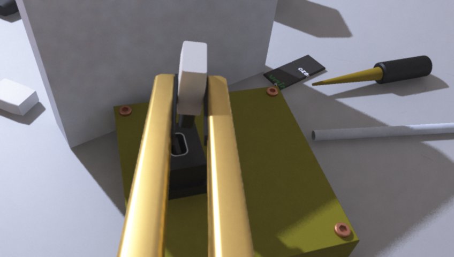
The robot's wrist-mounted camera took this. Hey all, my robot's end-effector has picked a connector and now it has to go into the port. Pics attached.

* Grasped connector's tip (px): (186, 117)
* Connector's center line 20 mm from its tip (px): (191, 82)
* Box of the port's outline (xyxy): [167, 133, 186, 155]
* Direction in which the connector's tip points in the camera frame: [-0.16, 0.59, 0.79]
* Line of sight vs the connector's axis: 38 degrees
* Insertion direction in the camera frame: [-0.08, 0.68, 0.73]
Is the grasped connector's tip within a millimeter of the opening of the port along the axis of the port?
No
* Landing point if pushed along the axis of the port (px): (185, 142)
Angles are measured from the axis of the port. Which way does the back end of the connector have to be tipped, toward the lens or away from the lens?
Away from the lens
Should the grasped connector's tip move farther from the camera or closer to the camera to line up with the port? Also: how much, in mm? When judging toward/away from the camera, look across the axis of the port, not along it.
1 mm closer
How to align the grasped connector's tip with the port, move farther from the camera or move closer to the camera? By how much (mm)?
1 mm closer
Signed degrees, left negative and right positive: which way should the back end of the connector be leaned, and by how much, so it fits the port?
-4°
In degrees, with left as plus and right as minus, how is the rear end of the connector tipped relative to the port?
-4°
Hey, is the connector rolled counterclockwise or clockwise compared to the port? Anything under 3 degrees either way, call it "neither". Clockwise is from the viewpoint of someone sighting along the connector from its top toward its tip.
Clockwise
